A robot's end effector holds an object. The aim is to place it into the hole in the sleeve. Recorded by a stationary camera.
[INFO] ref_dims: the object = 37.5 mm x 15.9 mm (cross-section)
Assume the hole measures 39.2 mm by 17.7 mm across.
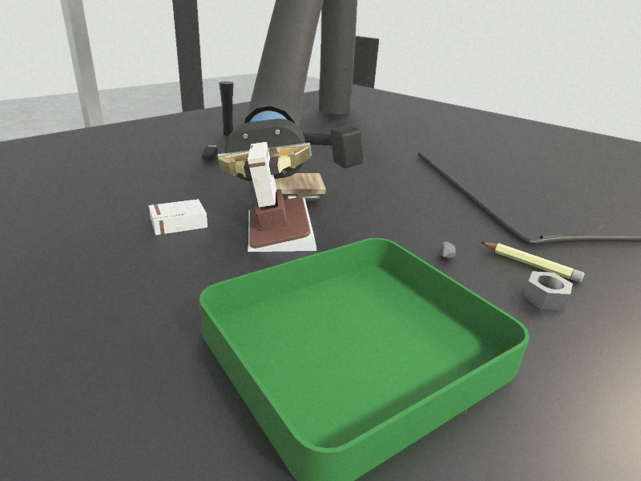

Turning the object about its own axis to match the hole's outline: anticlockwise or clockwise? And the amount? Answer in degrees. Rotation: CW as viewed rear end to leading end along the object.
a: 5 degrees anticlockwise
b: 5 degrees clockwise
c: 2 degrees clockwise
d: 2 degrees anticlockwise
a

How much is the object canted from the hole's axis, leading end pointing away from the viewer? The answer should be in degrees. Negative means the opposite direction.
4
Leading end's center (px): (267, 197)
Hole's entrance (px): (268, 200)
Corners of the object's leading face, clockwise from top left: (261, 189), (276, 187), (274, 204), (259, 207)
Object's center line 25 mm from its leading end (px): (262, 174)
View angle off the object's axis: 63 degrees
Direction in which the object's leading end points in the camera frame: [0.13, 0.82, 0.55]
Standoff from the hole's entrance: 4.3 mm
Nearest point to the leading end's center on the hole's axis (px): (267, 196)
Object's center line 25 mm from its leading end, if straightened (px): (261, 174)
